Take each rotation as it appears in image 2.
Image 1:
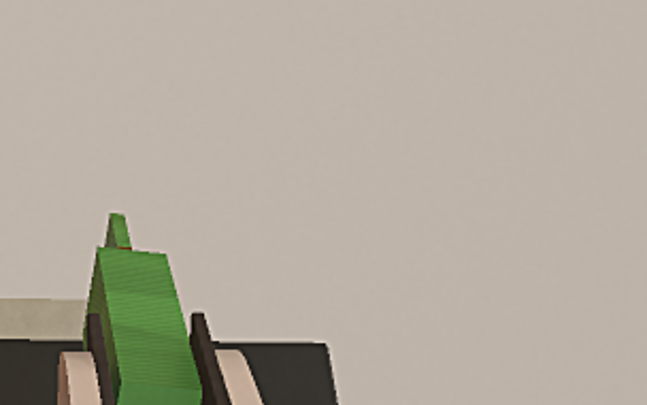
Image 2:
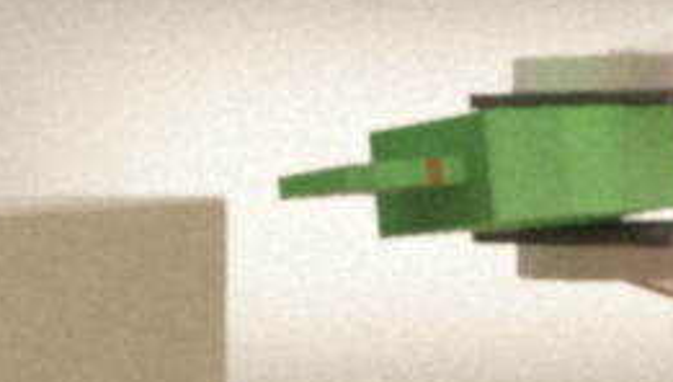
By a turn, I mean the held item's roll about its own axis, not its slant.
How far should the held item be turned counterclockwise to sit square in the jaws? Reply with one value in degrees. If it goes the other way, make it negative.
-7

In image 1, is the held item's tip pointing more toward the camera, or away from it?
Away

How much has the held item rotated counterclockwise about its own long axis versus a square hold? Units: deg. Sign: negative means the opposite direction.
7
